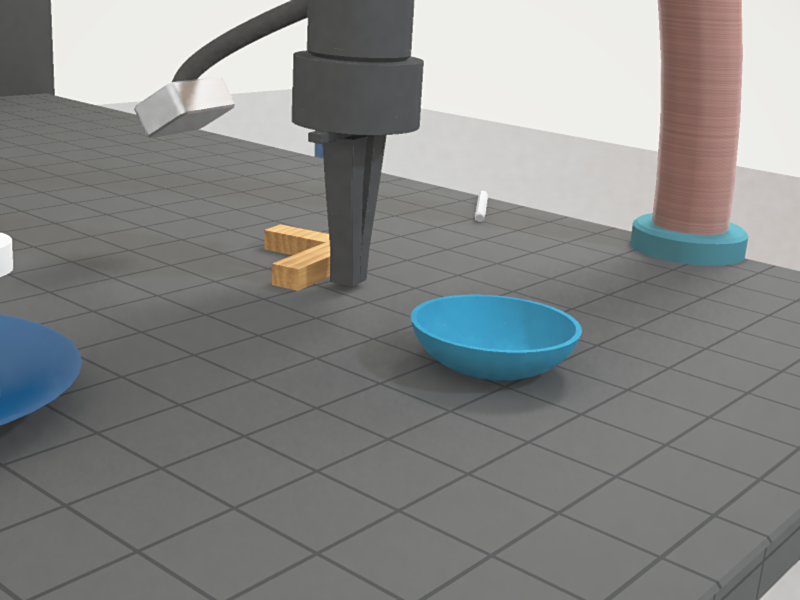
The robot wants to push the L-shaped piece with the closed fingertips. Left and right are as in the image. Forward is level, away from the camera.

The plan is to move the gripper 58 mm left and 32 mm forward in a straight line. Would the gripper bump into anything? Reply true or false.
true
